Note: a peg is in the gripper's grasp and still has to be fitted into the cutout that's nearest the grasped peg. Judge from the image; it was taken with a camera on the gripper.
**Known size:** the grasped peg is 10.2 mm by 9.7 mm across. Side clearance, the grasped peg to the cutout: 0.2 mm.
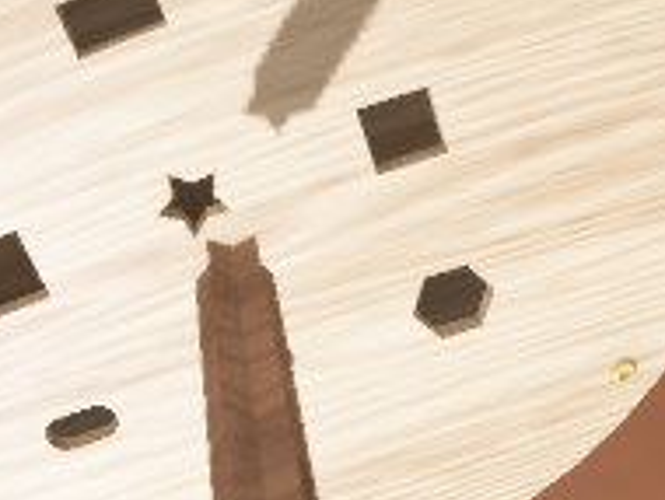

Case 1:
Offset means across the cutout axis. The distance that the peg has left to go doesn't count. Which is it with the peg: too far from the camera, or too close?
Too close to the camera, 1 mm.
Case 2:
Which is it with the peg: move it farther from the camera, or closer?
Move it farther from the camera, 1 mm.
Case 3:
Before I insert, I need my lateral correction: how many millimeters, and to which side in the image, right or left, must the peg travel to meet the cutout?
4 mm, left
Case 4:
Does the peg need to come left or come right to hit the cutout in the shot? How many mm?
Left, 4 mm
